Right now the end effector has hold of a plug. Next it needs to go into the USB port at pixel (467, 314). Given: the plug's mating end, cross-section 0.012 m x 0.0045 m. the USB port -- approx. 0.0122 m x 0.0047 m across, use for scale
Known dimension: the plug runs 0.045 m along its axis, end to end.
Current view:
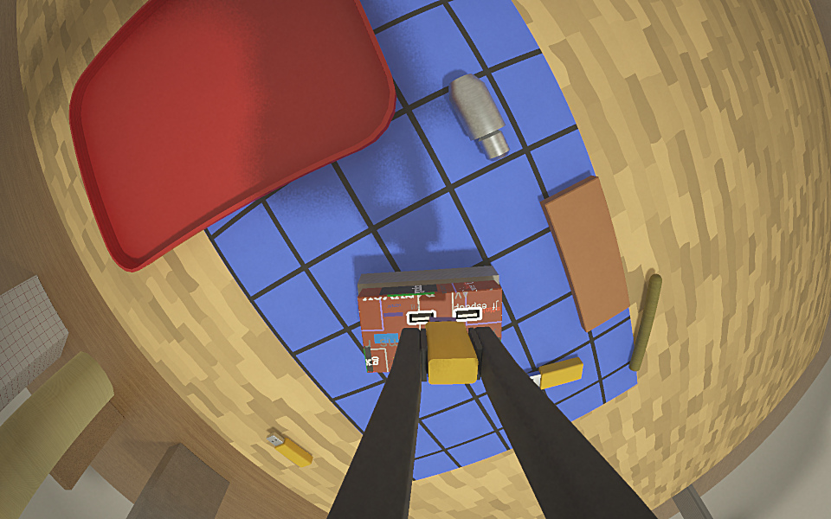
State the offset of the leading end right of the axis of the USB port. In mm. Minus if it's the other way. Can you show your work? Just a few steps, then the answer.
Leading end at (442, 321), USB port at (467, 314)
Gap along the axis ≈ 13.8 mm
Pushed straight in, it lands at (439, 311)
Its miss has a component of 25.4 px left
Scale that way ≈ 2.03 px/mm
Offset = 25.4 / 2.03 = 12.5 mm
=> -12.5

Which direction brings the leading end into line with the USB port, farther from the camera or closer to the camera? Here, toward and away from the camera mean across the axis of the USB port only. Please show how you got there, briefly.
Leading end at (442, 321), USB port at (467, 314)
Gap along the axis ≈ 13.8 mm
Pushed straight in, it lands at (439, 311)
Its miss has a component of 12.1 px closer to the camera
Scale that way ≈ 1.89 px/mm
Offset = 12.1 / 1.89 = 6.4 mm
=> Farther

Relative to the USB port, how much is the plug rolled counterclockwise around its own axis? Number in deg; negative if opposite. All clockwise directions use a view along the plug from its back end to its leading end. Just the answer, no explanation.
-4

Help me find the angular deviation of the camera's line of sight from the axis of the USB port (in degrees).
22
